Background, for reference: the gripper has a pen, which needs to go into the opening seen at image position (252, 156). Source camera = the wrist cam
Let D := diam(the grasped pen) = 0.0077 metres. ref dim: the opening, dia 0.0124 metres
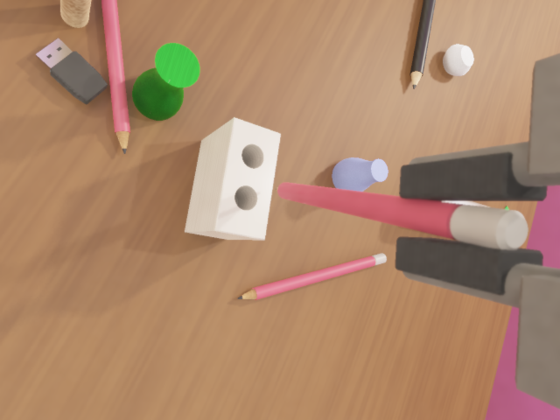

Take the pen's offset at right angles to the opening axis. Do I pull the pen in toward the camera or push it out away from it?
Pull it in toward the camera, 2.6 mm.
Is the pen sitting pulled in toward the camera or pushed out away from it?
Pushed out away from the camera, 2.6 mm.
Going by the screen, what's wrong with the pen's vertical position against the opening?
It's low
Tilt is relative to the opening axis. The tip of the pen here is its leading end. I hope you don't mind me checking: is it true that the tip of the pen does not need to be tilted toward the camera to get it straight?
No
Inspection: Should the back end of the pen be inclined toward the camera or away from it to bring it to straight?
The back end should be inclined 12° away from the camera.
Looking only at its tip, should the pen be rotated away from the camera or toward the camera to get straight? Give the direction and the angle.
Toward the camera, 12°
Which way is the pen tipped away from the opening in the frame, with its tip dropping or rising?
rising
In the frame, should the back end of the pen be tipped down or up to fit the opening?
up
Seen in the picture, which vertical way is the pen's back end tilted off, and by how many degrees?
Down, 7°
